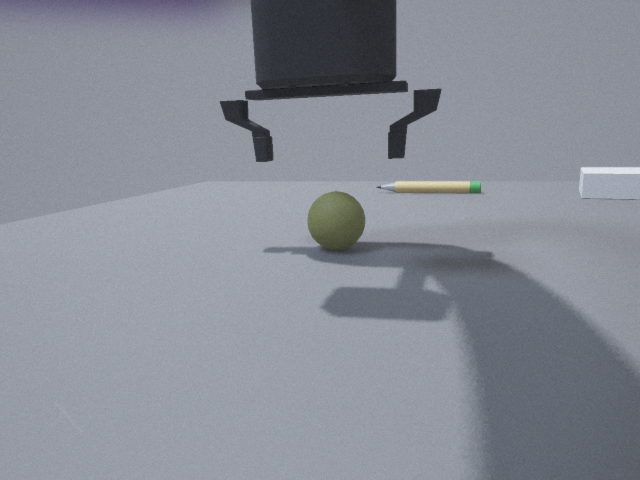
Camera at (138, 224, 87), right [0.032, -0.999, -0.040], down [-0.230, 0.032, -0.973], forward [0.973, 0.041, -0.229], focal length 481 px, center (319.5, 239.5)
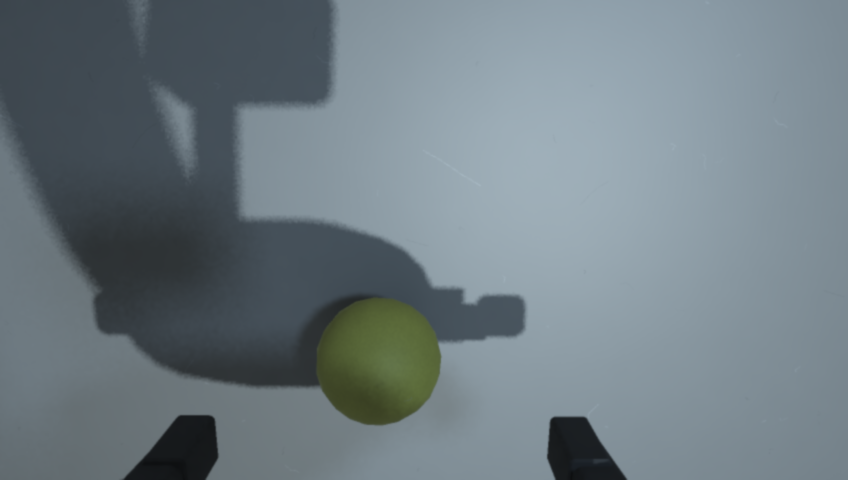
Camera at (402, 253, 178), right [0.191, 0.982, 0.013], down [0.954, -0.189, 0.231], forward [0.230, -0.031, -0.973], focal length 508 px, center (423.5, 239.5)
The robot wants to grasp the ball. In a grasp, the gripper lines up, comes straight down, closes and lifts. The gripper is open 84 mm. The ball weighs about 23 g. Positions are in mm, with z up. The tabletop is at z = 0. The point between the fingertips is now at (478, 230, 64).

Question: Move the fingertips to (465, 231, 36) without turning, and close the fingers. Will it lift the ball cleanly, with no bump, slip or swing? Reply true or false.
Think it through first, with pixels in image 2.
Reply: Open fingertips: (243, 342) and (522, 344)
Their height above the table: 36 mm
Way in: clear.
The fingers overlap it by 4 mm from their tips.
They meet a corner or a slope.
That's too steep for friction to hold.
Answer: false

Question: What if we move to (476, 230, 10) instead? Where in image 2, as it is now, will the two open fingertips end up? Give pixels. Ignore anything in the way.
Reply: (273, 341) and (509, 343)

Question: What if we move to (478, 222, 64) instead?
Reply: (187, 442) and (517, 443)

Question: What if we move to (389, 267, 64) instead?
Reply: (271, 40) and (666, 47)
